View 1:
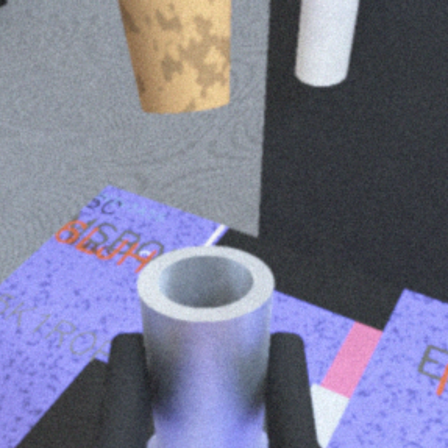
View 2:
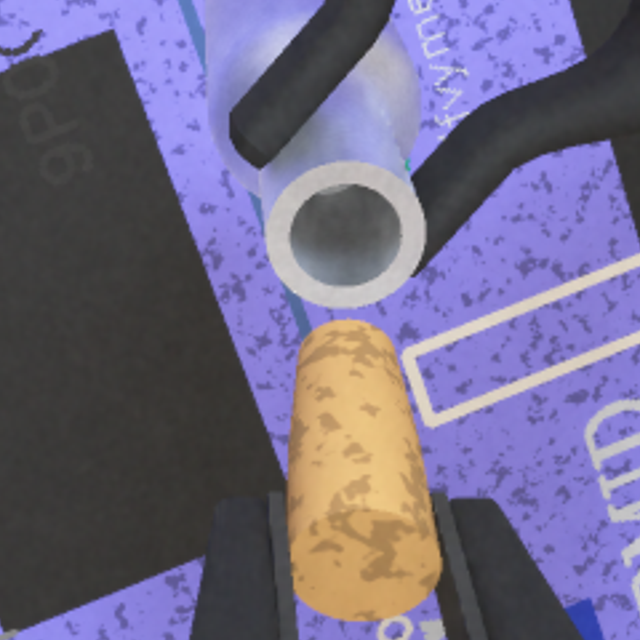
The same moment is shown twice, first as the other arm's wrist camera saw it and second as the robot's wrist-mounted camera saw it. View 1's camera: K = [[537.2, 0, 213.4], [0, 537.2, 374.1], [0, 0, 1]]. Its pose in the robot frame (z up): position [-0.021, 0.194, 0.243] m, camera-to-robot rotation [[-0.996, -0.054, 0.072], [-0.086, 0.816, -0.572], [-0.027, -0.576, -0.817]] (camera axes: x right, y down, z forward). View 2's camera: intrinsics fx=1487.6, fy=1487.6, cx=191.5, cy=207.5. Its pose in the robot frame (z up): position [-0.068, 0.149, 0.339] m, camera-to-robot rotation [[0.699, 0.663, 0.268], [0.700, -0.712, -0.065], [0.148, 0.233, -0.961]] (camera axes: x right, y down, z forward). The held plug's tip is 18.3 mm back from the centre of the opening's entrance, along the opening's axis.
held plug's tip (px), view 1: x=185, y=105
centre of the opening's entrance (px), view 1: x=205, y=280
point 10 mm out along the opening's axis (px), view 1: x=203, y=200
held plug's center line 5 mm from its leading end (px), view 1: x=179, y=48
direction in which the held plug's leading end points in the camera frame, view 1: [0.08, 0.82, 0.56]
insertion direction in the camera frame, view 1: [0.01, 0.73, 0.68]
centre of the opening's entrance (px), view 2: x=345, y=236
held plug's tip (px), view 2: x=346, y=359
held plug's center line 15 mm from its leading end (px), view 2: x=355, y=468
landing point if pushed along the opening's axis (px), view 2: x=329, y=275
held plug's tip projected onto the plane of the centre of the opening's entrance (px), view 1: x=192, y=261

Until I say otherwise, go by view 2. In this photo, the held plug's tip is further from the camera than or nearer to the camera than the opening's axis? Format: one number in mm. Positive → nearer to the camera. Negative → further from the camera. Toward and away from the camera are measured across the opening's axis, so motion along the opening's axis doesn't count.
-4.0

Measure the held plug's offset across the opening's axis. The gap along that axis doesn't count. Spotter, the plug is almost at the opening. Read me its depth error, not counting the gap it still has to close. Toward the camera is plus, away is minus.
-4.0 mm

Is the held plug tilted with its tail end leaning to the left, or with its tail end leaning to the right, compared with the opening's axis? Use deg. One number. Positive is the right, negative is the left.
-4

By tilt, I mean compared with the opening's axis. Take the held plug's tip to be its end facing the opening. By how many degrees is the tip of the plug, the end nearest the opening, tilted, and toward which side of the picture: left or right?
4° to the right

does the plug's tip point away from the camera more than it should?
no

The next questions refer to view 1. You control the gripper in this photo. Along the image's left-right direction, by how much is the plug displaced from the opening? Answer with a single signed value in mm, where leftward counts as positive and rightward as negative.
+1.6 mm

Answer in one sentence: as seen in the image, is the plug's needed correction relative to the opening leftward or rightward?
Its needed correction is rightward.
